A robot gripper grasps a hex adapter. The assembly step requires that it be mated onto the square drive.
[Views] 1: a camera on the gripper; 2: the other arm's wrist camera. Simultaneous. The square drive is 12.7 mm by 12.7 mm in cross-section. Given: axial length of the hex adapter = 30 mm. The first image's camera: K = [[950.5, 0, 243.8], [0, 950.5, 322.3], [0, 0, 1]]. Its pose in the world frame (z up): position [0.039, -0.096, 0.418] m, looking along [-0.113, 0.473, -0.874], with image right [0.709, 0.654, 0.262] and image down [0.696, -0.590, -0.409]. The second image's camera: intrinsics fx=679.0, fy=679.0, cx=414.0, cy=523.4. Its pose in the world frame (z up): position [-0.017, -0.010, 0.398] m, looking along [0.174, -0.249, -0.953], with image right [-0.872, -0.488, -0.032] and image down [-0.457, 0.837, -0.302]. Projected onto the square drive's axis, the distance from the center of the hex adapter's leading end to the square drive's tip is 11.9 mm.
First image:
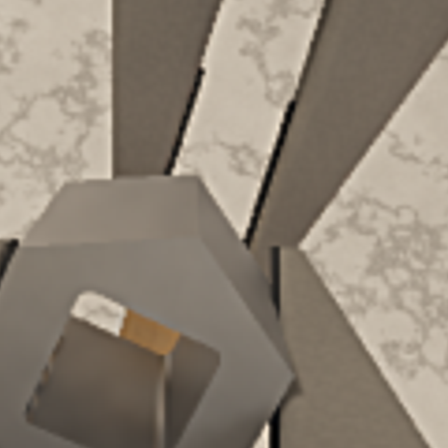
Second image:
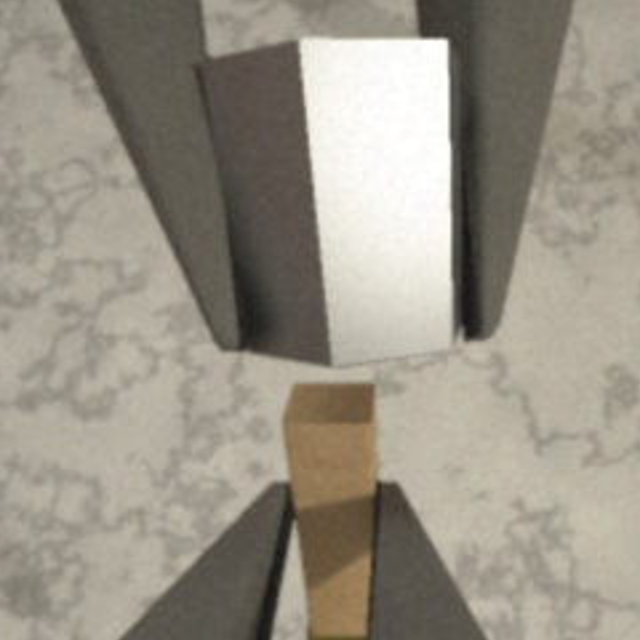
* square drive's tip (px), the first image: (172, 329)
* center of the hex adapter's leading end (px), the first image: (141, 286)
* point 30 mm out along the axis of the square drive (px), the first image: (169, 373)
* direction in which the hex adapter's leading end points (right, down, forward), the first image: [-0.05, -0.32, 0.95]
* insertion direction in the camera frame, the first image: [-0.06, -0.14, 0.99]
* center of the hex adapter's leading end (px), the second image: (360, 339)
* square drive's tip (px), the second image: (330, 402)
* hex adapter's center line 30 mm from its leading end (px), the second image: (338, 63)
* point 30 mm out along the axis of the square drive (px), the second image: (311, 177)
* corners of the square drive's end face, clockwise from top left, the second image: (293, 382), (375, 382), (371, 423), (280, 423)
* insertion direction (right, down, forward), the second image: [0.00, 0.79, 0.62]
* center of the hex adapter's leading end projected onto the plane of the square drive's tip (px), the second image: (364, 419)
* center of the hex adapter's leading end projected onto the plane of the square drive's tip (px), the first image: (145, 277)
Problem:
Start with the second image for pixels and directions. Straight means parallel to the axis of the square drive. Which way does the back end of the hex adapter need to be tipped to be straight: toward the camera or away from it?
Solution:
The back end needs to be tipped toward the camera.
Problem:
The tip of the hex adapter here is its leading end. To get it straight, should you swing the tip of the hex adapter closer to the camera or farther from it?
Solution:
farther
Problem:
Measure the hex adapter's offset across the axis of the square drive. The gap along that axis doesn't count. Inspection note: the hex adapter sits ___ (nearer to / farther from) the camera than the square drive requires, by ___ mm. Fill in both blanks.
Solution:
Nearer to, 6 mm
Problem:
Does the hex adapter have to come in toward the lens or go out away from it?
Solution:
out
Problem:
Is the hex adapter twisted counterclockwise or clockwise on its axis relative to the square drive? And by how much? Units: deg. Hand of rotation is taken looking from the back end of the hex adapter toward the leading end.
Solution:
clockwise, 8°
